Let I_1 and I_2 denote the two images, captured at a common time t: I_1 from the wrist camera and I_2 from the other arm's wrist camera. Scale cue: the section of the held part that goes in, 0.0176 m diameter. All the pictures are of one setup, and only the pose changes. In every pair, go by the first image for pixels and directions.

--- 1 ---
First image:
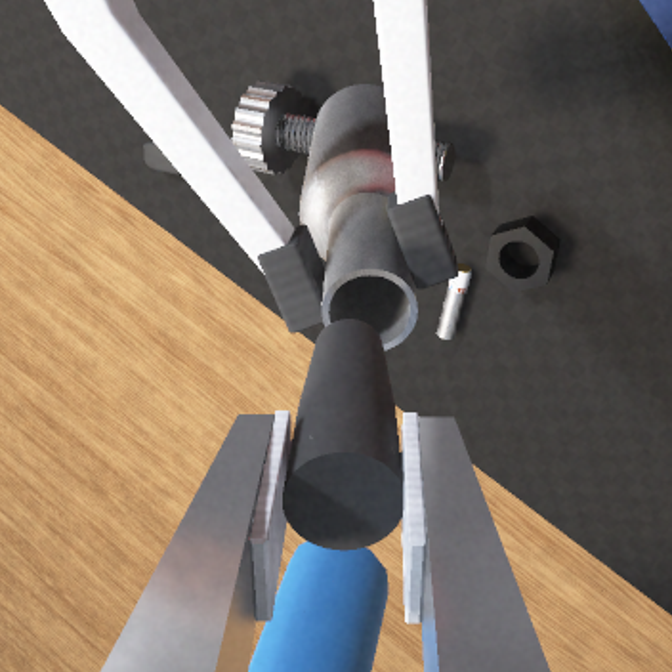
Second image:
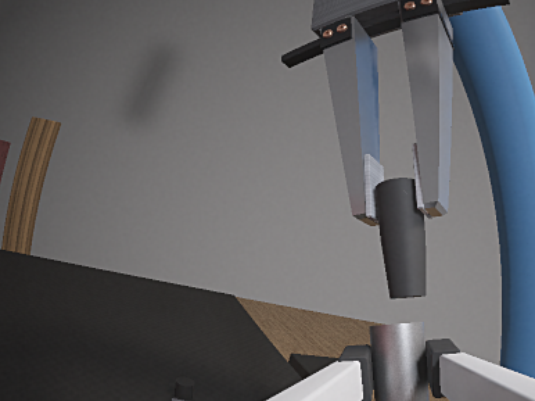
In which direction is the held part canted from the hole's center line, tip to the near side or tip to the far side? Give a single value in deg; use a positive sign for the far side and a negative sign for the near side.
2
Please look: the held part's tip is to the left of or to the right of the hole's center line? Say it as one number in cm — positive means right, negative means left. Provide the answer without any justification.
-0.44
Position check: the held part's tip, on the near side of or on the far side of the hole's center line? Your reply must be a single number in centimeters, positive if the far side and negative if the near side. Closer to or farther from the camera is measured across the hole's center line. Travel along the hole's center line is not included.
0.31
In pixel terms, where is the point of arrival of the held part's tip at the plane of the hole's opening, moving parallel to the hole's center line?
(349, 324)
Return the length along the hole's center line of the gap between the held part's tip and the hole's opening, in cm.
1.00 cm

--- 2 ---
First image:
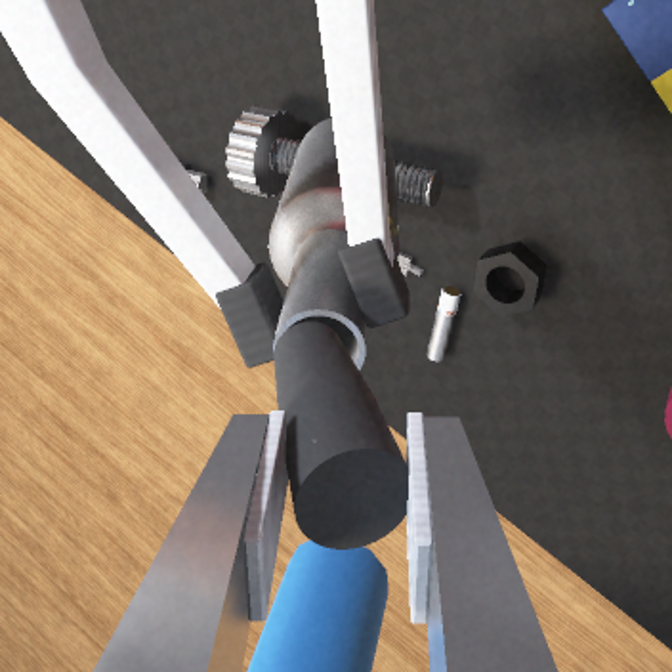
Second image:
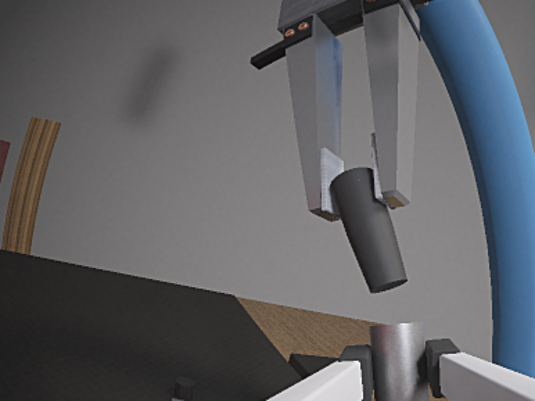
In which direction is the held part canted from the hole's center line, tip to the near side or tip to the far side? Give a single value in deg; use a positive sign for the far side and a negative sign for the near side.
4
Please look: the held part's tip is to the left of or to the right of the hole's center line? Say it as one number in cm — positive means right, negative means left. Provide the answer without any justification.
-0.24
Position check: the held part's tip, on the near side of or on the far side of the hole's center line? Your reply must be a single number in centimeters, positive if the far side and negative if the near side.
-0.77
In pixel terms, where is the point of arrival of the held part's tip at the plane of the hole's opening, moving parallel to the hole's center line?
(313, 319)
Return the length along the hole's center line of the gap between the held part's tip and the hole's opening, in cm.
1.36 cm

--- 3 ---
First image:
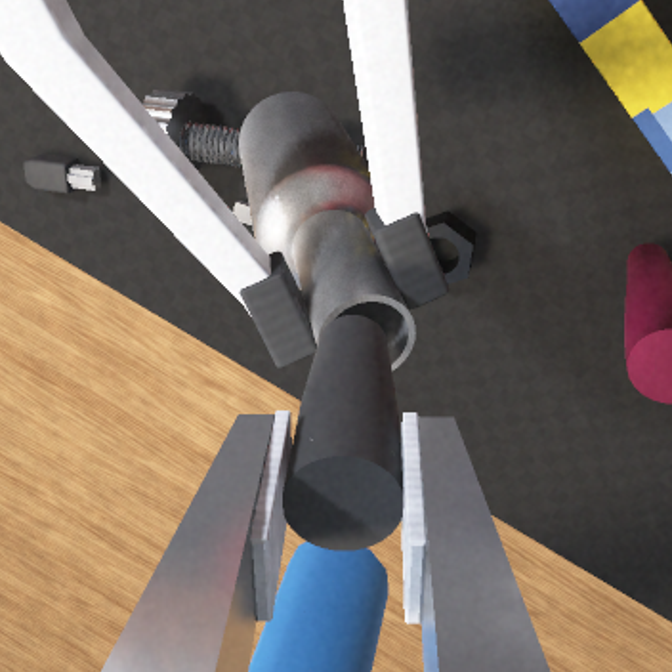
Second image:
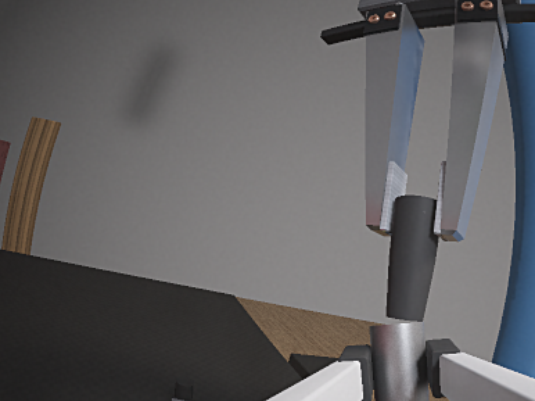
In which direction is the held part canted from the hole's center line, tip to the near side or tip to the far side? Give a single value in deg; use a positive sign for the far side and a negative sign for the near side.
4
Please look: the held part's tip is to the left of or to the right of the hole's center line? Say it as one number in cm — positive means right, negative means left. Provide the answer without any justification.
-0.31
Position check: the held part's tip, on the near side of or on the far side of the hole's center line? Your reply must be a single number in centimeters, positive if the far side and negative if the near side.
-0.11
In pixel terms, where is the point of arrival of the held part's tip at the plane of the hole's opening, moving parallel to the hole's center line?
(351, 340)
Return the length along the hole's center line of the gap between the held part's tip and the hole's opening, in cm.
0.17 cm
